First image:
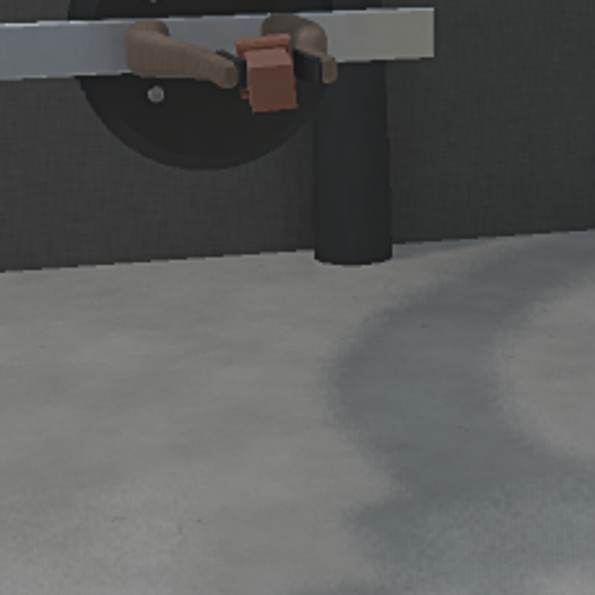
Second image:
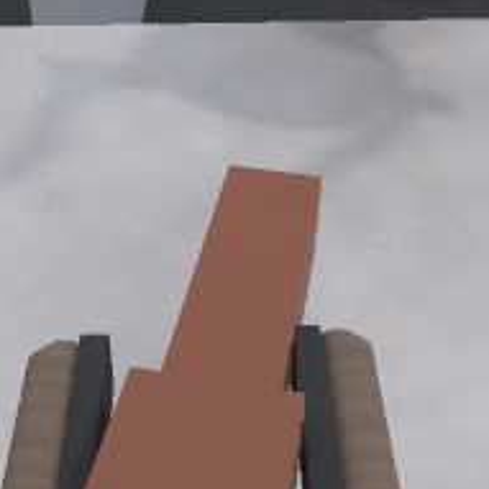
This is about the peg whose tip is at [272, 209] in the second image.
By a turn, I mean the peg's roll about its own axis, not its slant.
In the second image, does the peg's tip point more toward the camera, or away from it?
away

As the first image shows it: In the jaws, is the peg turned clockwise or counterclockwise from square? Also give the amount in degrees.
4.2 degrees counterclockwise
